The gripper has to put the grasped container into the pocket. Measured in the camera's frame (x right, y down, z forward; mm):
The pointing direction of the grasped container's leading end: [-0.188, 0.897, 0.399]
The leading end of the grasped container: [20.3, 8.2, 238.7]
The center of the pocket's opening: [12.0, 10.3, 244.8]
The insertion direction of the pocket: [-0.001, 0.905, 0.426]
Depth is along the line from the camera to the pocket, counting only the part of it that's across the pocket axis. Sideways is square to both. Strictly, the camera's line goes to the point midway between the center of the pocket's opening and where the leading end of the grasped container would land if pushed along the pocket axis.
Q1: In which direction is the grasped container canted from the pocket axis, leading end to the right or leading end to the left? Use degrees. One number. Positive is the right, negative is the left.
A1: -11
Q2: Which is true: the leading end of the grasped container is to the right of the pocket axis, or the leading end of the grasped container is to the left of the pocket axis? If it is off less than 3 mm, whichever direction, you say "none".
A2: Right
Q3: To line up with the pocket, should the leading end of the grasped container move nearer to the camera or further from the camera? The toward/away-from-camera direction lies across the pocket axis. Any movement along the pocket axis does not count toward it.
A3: Further
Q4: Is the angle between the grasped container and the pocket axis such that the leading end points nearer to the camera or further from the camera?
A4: Nearer
